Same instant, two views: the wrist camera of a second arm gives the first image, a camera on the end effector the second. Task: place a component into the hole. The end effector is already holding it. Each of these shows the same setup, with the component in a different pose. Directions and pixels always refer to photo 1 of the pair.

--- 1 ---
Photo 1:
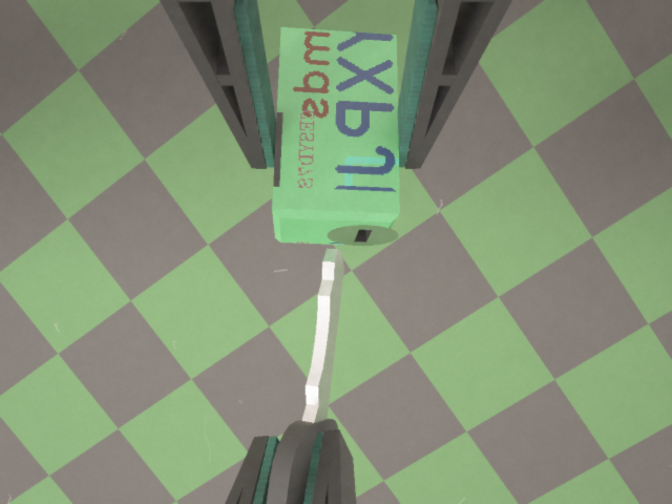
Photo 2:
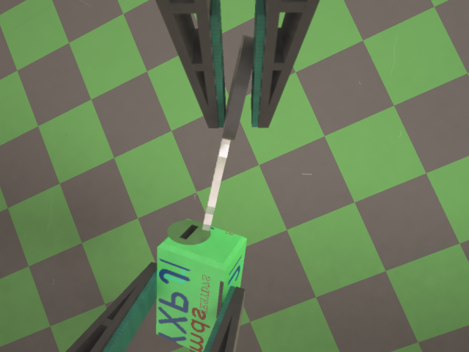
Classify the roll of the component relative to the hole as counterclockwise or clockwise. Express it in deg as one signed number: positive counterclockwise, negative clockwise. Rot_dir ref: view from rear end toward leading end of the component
+22
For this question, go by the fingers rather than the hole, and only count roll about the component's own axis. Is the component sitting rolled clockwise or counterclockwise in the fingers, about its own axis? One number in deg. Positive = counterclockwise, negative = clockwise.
+1
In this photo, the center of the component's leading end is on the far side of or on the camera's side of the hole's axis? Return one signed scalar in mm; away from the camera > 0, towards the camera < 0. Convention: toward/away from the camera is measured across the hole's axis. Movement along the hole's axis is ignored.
+0.3
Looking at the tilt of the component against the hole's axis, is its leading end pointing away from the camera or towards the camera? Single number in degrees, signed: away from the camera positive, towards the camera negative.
-4
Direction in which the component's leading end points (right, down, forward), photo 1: [0.12, -0.98, 0.18]

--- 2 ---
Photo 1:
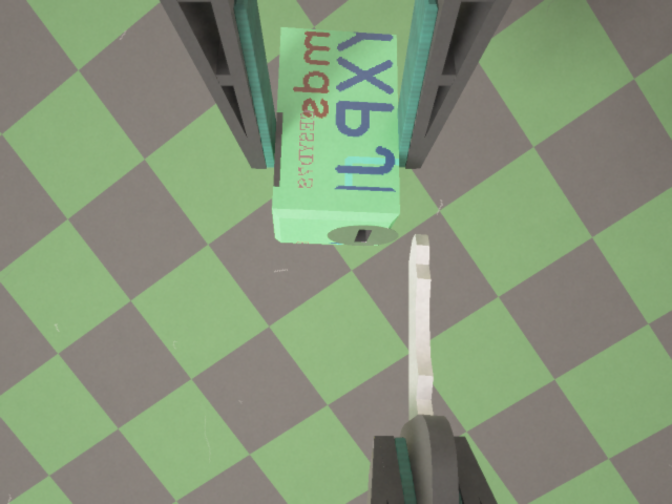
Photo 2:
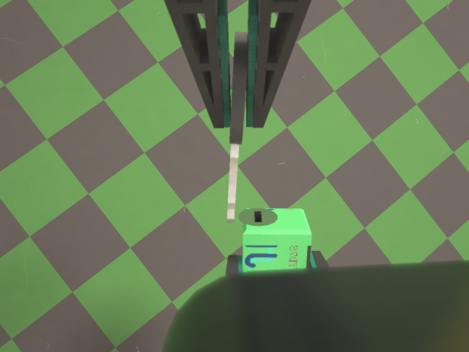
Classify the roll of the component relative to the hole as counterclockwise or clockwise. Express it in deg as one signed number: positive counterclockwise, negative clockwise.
+1
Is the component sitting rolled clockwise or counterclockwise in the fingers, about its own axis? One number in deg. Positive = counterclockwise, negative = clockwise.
0
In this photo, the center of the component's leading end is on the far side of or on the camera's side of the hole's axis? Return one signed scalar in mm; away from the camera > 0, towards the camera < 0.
-6.0
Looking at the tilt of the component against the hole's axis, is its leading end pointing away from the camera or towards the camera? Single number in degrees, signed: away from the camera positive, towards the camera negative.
+11
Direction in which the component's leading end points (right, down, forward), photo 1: [0.06, -0.90, 0.44]

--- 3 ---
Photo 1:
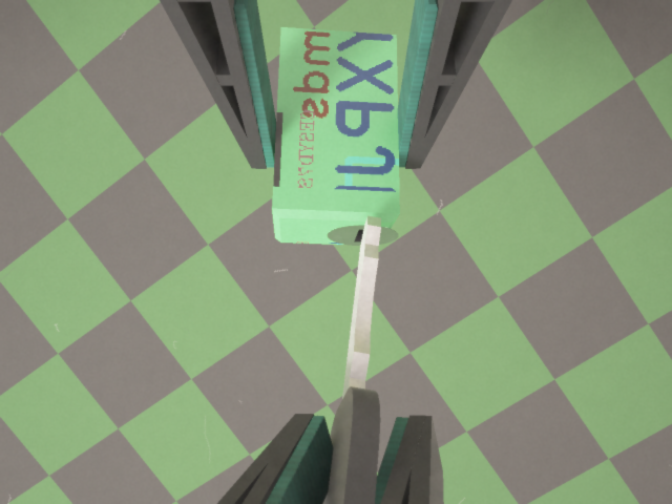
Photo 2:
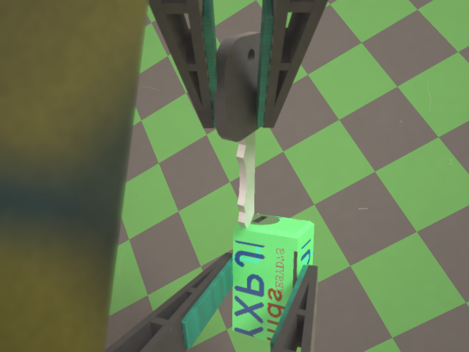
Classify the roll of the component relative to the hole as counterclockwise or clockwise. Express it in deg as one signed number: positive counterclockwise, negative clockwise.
-2
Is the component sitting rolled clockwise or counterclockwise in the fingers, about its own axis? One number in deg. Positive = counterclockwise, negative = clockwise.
-29
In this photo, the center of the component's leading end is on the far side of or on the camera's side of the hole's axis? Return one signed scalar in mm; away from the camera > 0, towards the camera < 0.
-11.7
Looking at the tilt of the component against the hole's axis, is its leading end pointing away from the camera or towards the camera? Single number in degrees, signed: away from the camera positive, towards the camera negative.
+18
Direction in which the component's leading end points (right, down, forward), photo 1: [0.12, -0.83, 0.54]

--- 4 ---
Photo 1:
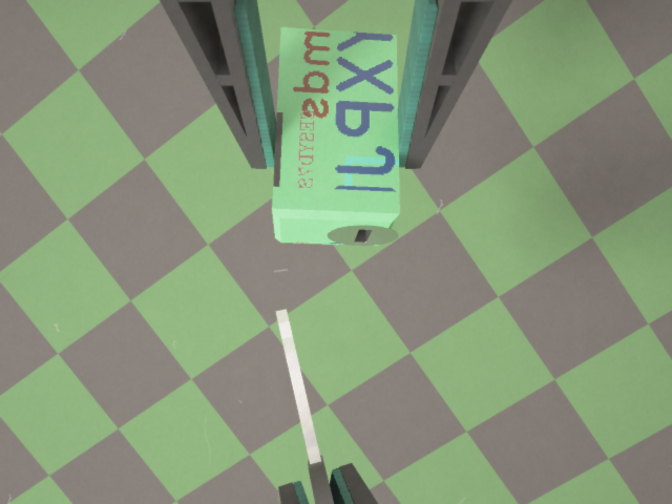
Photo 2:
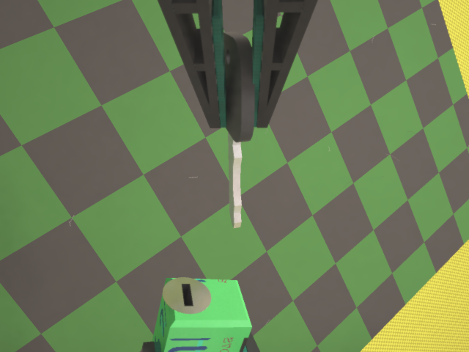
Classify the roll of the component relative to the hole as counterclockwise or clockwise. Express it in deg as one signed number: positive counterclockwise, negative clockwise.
+1
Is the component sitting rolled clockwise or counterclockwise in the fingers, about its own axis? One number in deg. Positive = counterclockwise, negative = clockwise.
+14
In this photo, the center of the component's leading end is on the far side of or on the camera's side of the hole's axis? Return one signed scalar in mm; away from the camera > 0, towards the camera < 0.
+18.5
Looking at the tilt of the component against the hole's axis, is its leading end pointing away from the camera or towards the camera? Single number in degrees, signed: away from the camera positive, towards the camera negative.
-1
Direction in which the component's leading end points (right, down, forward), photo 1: [-0.25, -0.94, 0.22]

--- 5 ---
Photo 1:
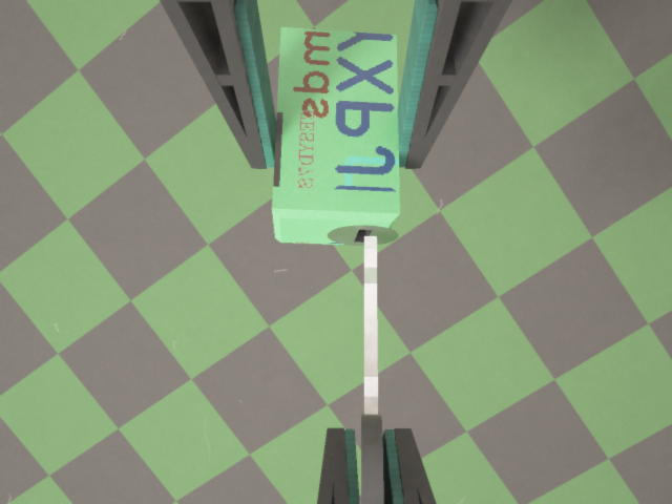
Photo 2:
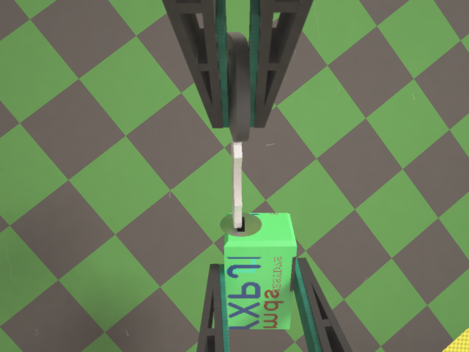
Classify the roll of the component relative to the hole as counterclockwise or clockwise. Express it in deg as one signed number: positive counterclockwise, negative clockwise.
+8
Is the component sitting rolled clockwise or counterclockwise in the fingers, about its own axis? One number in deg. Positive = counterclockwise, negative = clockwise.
+8
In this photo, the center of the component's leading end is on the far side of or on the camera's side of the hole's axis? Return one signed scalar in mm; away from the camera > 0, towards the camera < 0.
-2.3
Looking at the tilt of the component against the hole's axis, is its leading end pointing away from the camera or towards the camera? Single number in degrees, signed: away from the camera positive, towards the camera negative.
0
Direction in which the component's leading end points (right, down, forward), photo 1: [0.01, -0.97, 0.26]
